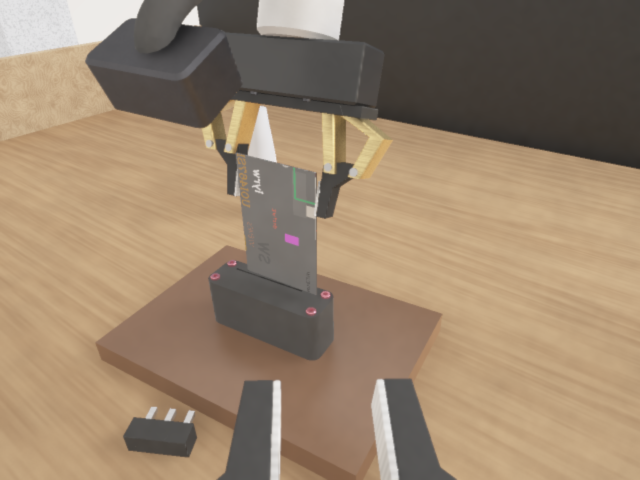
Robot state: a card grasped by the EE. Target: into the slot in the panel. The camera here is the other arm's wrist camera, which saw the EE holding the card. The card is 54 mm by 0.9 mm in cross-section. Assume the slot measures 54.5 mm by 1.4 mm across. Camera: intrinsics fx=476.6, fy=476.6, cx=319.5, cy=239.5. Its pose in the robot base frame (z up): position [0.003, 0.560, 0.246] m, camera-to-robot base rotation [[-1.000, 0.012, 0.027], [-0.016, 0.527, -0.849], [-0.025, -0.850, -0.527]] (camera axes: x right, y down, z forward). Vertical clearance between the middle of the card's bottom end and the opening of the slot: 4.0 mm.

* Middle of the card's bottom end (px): (281, 281)
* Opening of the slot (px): (268, 279)
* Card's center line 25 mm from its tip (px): (279, 251)
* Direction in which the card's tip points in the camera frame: [0.00, 0.83, 0.56]
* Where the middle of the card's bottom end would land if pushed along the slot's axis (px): (281, 286)
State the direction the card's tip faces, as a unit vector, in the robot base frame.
[0.03, -0.03, -1.00]
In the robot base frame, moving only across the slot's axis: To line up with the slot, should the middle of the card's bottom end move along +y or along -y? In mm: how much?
8 mm -y
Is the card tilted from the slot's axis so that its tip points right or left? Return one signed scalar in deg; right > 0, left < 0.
-1
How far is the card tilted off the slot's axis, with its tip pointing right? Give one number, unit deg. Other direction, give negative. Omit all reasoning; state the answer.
-1
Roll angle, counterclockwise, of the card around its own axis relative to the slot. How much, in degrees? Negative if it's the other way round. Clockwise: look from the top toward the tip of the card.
1
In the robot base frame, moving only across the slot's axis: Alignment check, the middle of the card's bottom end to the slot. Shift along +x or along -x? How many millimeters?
10 mm +x
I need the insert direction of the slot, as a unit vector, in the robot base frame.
[0.00, 0.00, -1.00]
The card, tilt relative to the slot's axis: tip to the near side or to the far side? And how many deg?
2° to the far side
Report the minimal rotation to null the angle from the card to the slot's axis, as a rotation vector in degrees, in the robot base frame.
[2, 1, 0]
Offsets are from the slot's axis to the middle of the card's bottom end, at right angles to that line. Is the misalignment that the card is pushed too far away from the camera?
No
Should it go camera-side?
No.
